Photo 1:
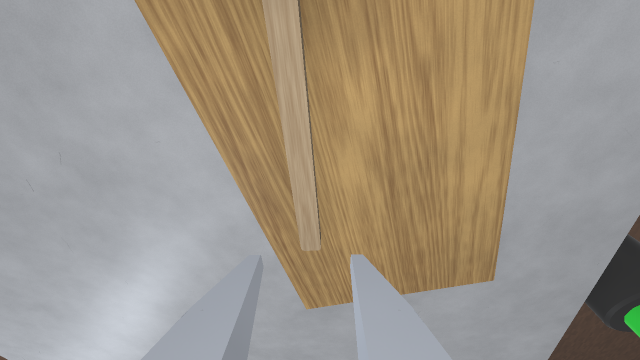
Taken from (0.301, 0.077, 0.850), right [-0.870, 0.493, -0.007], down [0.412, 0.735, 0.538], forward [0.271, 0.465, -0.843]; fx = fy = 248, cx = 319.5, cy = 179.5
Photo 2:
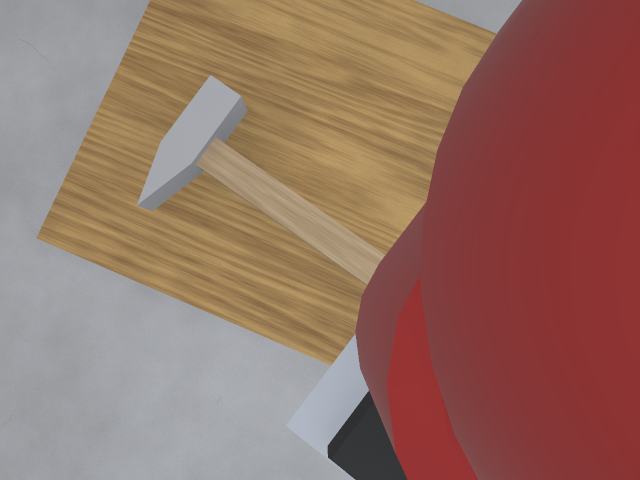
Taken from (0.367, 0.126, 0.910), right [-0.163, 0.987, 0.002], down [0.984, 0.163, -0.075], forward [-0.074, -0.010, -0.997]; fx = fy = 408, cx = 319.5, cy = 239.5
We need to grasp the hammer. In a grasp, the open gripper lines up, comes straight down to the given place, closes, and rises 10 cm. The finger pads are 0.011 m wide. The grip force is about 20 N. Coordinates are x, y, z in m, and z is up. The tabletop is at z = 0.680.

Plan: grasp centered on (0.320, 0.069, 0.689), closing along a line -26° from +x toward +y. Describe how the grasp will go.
It's held firmly, and lifts cleanly.
